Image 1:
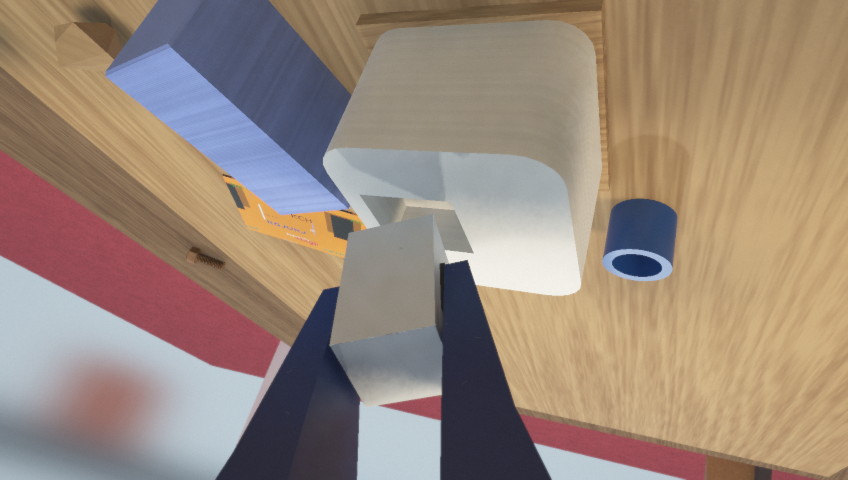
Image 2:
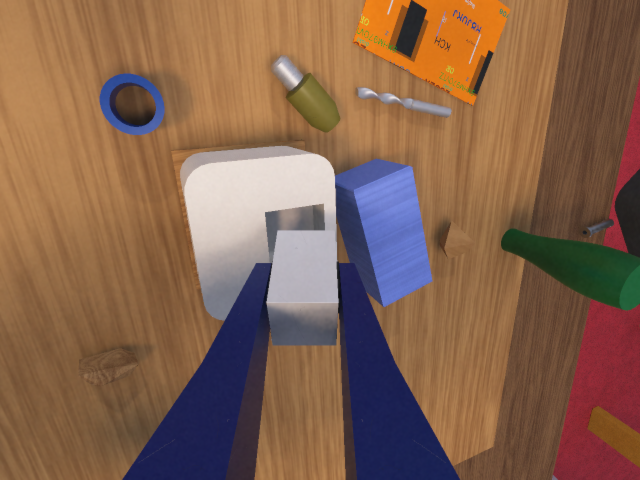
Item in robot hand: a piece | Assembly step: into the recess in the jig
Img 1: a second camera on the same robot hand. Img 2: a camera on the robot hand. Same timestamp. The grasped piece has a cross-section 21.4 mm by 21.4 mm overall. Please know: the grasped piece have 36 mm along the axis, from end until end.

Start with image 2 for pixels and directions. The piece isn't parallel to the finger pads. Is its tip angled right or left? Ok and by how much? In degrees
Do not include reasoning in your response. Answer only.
0 degrees

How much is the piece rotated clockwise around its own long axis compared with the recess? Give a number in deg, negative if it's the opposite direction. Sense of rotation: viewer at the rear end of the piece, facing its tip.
-1

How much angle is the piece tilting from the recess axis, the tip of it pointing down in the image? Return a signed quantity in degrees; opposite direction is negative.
-19

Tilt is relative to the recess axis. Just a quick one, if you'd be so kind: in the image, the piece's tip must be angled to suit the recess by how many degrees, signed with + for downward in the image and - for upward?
+19°

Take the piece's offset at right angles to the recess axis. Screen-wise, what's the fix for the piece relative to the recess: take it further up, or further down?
Take it further up on the screen.

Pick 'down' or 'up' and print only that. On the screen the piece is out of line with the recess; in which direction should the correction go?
up
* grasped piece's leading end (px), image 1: (403, 255)
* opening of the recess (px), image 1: (418, 225)
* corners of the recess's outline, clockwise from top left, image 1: (359, 194), (450, 201), (474, 253), (392, 243)
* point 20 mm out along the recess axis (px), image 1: (395, 292)
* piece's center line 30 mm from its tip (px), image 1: (398, 347)
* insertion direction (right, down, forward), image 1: [0.28, -0.85, 0.43]
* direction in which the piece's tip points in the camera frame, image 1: [0.00, -0.63, 0.78]
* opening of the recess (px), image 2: (297, 237)
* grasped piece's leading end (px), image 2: (306, 251)
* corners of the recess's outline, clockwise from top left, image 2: (264, 212), (323, 203), (326, 259), (270, 270)
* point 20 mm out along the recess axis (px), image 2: (314, 253)
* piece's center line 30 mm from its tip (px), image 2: (304, 311)
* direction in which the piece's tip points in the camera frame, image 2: [0.00, -0.63, 0.78]
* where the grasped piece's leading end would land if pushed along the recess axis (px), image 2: (297, 243)
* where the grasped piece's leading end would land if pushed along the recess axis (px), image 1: (415, 219)
